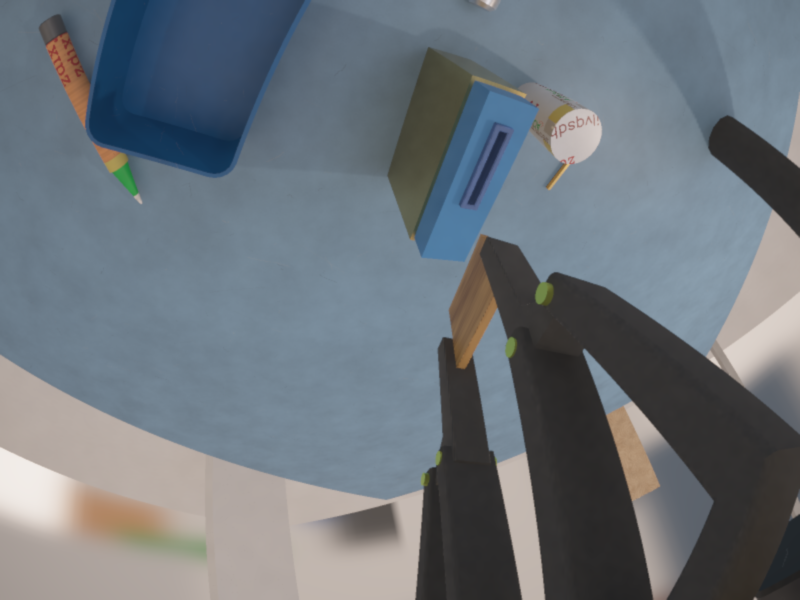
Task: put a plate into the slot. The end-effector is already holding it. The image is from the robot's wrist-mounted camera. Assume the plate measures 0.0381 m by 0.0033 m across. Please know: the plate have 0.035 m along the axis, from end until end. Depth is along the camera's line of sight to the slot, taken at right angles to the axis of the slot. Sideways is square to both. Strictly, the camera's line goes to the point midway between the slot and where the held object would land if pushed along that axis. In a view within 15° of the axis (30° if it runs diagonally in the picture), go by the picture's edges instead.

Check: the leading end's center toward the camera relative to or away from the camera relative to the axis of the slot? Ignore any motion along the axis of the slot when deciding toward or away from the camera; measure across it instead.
away
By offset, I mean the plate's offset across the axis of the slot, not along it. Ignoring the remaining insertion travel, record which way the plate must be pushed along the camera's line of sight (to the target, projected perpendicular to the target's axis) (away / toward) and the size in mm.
Toward, 13 mm
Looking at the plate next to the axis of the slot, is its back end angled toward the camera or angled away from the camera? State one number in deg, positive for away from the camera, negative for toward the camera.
-17
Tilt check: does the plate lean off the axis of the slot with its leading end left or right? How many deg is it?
right, 3 degrees
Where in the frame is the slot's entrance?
(486, 170)
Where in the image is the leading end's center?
(467, 274)
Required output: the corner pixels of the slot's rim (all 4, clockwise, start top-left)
(499, 131), (507, 133), (474, 206), (467, 204)
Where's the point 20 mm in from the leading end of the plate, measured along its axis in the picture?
(474, 303)
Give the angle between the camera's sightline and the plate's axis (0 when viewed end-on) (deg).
33 degrees
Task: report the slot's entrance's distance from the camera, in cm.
17.1 cm
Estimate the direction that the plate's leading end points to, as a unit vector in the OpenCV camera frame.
[0.01, -0.59, 0.81]
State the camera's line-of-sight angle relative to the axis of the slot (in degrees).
37 degrees
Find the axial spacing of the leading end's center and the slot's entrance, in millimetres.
36 mm
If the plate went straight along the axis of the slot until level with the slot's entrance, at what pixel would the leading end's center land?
(443, 222)
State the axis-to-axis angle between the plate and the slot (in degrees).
17 degrees
